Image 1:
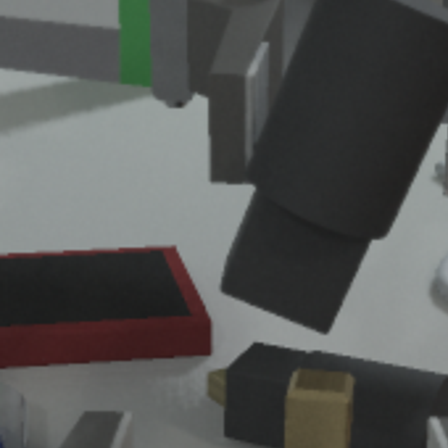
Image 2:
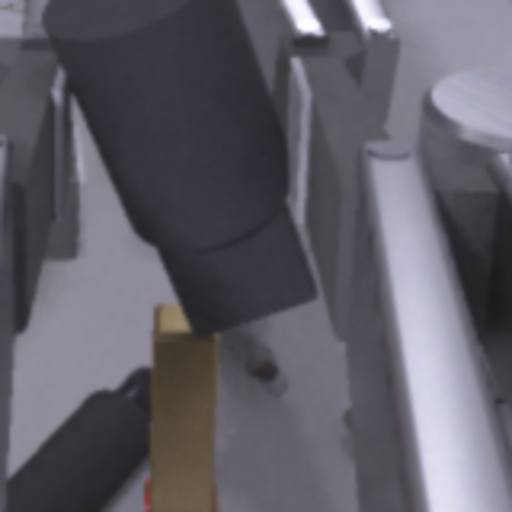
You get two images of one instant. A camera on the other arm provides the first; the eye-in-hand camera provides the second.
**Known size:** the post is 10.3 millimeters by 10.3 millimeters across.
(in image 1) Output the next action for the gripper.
Tilt the held cover's rear end 21 deg to the left and 3 deg nearer to the camera, pivoting on its bottom. Roll it 5 deg clockwise, as seen from its rear end. Move the held cover 8.1 mm to the right and 8.5 mm nearer to the camera. Then slide it straight on.
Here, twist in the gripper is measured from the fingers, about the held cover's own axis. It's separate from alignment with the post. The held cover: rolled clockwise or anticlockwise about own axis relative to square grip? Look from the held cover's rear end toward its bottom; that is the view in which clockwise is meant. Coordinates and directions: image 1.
Anticlockwise
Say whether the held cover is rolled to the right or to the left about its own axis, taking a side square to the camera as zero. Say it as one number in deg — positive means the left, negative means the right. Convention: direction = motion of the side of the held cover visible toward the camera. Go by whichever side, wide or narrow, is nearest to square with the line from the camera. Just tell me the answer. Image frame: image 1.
-6
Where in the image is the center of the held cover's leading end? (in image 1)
[275, 296]
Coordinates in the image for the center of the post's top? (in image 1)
[321, 380]
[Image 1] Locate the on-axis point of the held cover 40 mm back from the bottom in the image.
[377, 64]
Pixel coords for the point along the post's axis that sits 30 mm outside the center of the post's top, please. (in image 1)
[331, 201]
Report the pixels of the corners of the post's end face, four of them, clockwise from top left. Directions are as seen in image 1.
[298, 367], [349, 372], [344, 393], [292, 389]
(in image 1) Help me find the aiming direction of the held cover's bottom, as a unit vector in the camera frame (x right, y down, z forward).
[-0.37, 0.82, 0.43]
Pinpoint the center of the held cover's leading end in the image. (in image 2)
[248, 283]
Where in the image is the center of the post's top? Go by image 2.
[186, 317]
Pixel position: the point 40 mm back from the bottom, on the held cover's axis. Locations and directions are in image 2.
[157, 54]
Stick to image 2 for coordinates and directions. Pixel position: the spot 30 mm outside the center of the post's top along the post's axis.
[190, 144]
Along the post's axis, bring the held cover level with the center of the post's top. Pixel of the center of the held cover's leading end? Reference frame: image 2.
[245, 346]
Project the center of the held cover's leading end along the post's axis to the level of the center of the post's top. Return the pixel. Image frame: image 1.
[273, 357]
